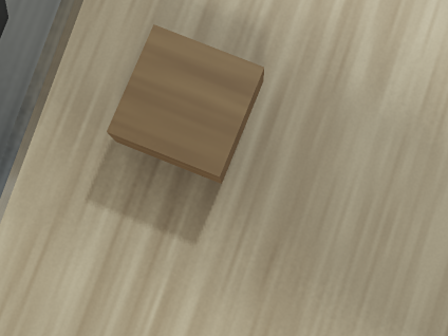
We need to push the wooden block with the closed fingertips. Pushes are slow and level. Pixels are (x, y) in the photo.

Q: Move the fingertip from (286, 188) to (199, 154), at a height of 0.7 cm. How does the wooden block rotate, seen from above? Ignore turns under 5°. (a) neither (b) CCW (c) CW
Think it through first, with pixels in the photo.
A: In the photo, it goes mostly left.
The center of mass is at (188, 105).
The push's line passes below the center of mass.
Pushing left, below the center of mass, turns it clockwise.
Answer: c
